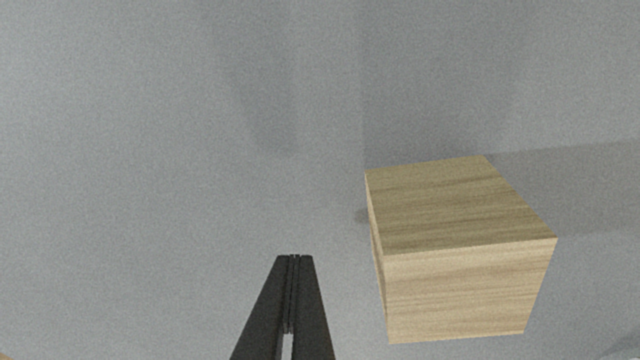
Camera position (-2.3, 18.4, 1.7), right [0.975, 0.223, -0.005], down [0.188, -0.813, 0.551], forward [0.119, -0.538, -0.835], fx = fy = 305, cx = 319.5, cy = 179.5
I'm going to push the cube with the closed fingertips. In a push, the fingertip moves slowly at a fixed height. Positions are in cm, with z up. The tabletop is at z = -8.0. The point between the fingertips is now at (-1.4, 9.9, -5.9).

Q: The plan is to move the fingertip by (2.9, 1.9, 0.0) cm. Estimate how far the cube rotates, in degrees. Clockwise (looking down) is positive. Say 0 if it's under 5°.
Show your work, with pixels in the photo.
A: The push goes from (295, 259) to (389, 234).
In the photo, it goes mostly right.
The center of mass is at (437, 245).
The push's line passes above the center of mass.
Pushing right, above the center of mass, turns it clockwise.
Answer: 13
